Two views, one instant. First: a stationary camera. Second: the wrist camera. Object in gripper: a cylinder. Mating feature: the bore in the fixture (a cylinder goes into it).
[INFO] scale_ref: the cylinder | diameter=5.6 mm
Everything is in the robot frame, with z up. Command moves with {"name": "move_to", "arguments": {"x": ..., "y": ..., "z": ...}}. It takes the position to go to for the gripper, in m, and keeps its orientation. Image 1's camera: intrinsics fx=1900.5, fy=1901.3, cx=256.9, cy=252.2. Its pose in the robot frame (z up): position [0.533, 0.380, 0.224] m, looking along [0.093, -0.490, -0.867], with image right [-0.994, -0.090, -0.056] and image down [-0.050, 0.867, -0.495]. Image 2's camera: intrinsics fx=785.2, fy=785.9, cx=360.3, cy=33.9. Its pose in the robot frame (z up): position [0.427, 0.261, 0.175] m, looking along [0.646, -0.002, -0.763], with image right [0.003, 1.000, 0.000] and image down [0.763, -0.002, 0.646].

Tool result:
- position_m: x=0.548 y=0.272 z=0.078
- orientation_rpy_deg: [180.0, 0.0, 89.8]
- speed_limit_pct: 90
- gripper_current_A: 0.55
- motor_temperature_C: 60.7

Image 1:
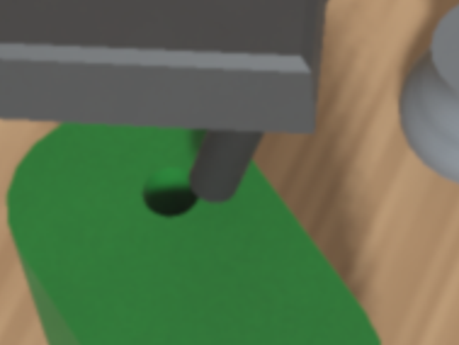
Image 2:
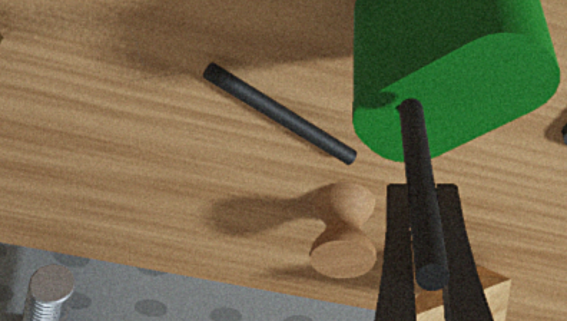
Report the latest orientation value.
[180.0, 0.0, 89.8]
